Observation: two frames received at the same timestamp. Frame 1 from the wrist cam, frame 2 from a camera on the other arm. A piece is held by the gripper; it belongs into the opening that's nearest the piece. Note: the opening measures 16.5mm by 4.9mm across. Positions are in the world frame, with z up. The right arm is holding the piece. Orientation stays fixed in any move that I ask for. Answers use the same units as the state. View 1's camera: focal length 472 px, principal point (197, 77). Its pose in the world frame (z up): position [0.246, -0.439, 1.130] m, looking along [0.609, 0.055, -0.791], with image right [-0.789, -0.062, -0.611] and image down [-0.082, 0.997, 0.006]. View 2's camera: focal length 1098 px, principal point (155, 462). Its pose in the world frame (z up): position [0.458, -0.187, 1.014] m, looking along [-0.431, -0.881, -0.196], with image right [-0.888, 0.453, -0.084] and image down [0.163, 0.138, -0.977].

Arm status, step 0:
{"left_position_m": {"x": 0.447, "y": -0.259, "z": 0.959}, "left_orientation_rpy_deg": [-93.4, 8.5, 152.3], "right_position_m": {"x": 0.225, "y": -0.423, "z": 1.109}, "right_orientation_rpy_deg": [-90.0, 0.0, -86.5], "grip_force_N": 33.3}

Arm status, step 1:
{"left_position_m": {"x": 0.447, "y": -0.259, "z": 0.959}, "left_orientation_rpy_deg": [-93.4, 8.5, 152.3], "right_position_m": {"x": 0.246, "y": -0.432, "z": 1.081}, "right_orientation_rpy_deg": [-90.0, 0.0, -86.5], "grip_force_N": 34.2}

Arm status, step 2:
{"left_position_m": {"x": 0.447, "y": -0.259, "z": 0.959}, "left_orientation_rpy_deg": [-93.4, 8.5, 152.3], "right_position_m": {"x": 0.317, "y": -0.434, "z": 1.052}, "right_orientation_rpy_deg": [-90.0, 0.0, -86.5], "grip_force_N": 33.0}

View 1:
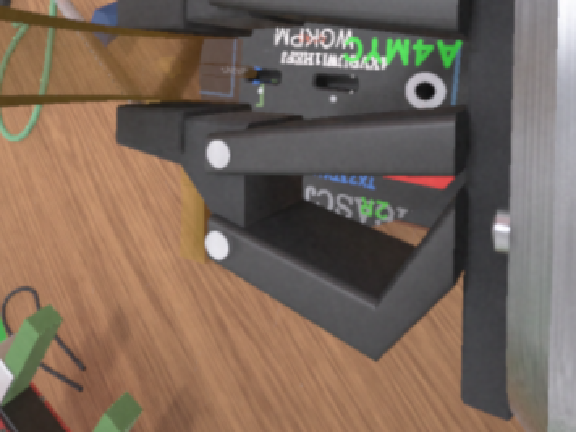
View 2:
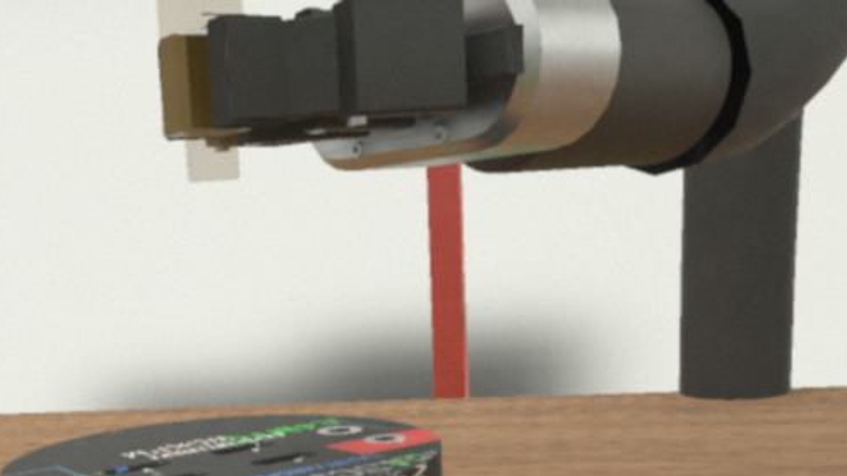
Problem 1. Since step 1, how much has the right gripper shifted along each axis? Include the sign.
{"x": 0.071, "y": -0.002, "z": -0.029}
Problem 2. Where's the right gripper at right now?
{"x": 0.317, "y": -0.434, "z": 1.052}
